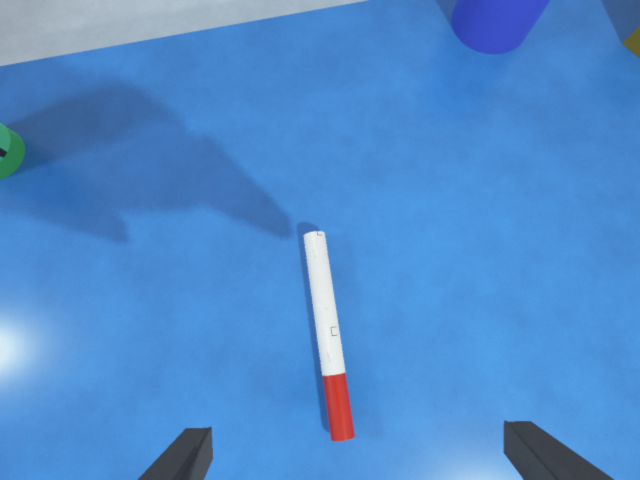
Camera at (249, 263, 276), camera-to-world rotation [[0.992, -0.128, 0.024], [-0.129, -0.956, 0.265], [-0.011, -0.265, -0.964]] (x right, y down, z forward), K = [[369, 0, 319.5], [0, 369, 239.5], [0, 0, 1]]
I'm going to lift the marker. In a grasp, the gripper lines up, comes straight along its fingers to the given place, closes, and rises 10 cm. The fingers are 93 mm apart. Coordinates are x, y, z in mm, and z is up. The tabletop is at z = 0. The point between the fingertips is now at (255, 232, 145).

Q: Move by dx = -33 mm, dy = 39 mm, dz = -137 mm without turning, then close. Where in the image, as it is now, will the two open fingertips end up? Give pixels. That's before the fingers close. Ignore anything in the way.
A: (219, 336) and (351, 333)

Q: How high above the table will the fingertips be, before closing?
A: 8 mm

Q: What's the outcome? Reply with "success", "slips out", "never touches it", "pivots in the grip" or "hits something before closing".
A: success

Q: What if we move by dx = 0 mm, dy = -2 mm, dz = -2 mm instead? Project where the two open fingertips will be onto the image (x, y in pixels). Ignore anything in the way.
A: (215, 447) and (501, 441)

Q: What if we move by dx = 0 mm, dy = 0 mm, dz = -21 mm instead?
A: (229, 427) and (476, 422)

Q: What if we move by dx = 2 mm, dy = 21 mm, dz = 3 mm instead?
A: (212, 373) and (496, 366)

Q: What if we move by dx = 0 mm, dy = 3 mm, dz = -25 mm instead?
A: (231, 415) and (470, 410)

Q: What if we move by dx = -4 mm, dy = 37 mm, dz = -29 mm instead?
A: (219, 329) and (439, 324)
